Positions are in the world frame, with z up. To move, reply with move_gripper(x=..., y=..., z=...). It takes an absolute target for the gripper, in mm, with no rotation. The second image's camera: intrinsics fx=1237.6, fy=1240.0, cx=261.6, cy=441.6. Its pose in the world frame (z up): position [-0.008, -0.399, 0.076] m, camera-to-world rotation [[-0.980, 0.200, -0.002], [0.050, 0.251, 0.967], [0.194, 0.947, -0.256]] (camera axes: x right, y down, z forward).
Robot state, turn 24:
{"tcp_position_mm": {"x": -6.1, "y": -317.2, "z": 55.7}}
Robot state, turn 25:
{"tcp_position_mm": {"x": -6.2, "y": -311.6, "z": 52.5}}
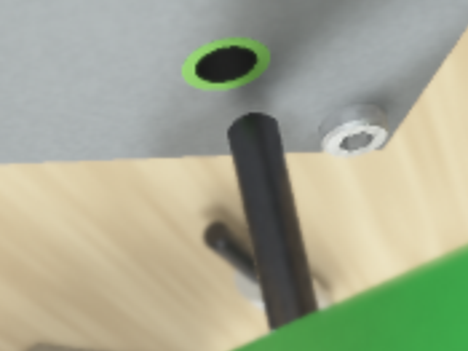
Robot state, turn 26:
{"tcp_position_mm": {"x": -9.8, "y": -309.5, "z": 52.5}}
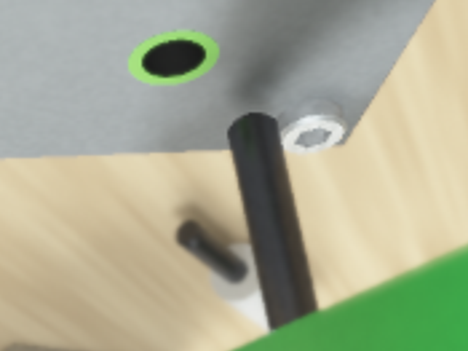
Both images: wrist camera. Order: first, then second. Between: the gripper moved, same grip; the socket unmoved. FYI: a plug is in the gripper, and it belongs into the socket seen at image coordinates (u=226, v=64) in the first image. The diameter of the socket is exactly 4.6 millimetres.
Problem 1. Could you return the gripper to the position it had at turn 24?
move_gripper(x=-6.1, y=-317.2, z=55.7)

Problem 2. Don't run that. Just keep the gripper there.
move_gripper(x=-9.8, y=-309.5, z=52.5)
